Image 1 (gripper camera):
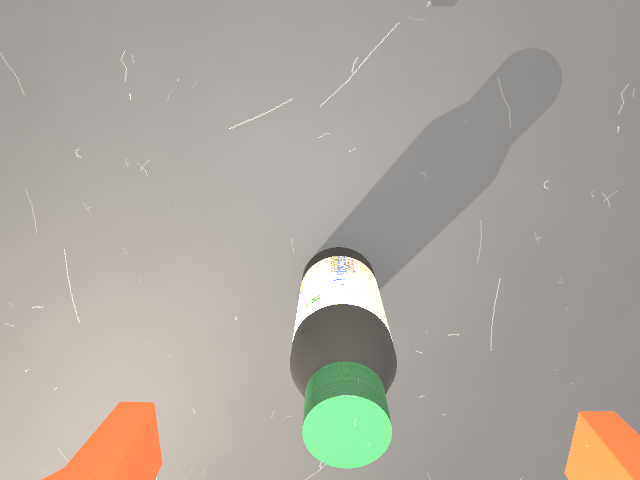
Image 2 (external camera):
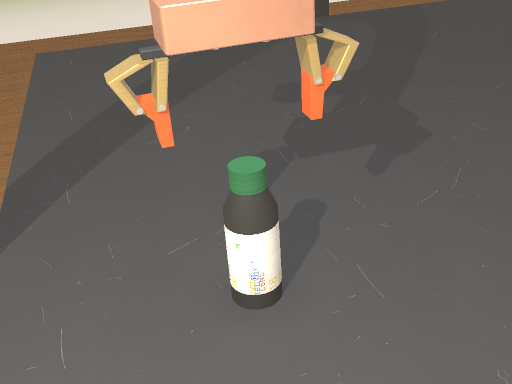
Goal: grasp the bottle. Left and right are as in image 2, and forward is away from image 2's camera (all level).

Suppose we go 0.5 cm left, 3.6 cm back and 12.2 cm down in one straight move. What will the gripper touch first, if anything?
The bottle
